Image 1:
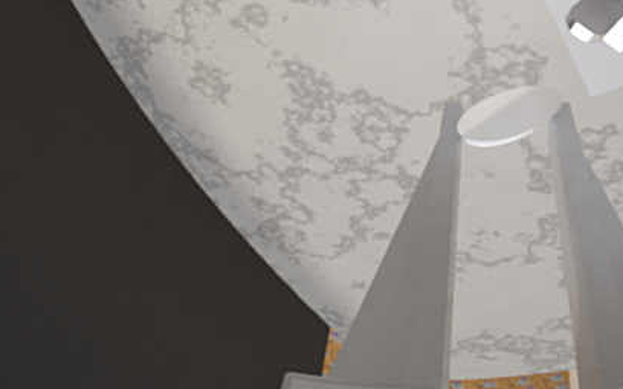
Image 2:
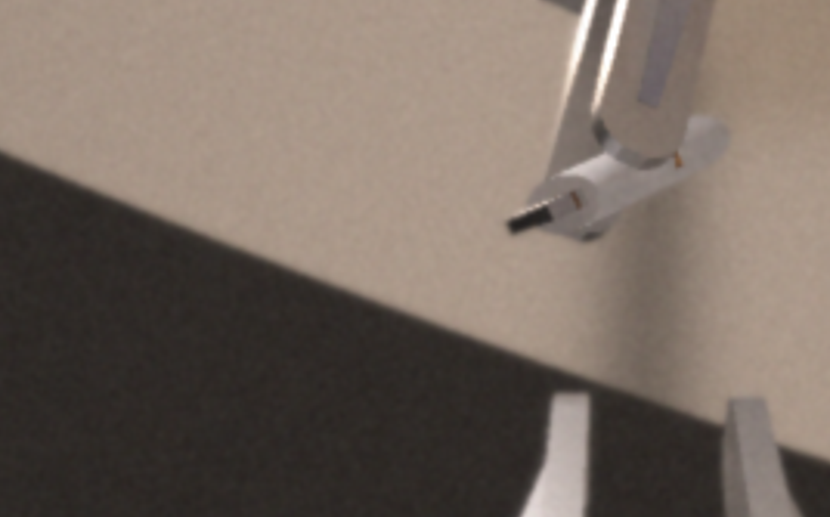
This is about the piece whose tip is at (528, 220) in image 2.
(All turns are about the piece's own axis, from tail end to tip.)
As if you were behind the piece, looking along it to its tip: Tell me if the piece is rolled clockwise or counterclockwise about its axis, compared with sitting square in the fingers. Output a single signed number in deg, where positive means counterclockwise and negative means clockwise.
19

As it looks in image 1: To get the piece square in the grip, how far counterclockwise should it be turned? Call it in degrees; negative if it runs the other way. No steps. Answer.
-19

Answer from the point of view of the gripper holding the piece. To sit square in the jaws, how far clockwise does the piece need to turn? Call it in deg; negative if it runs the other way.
19

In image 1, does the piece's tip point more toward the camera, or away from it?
away
